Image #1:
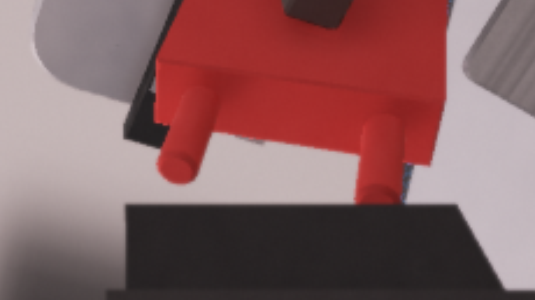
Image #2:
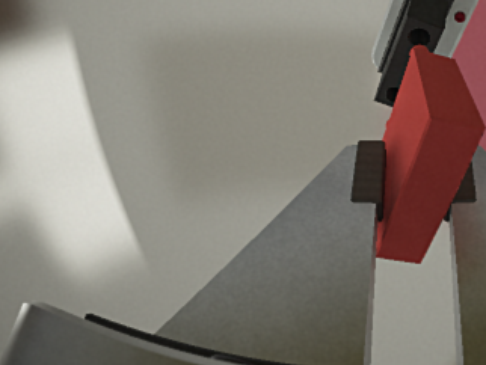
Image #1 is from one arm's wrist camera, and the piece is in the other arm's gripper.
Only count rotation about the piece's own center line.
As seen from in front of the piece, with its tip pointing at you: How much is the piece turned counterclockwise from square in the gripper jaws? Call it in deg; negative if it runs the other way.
17.7
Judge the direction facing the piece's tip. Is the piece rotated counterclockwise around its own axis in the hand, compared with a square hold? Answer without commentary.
yes
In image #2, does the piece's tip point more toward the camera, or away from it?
away
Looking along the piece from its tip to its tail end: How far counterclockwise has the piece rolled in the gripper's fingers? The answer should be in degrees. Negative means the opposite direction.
17.7
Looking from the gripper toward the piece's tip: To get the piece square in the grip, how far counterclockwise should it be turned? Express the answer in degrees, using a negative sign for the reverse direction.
17.7
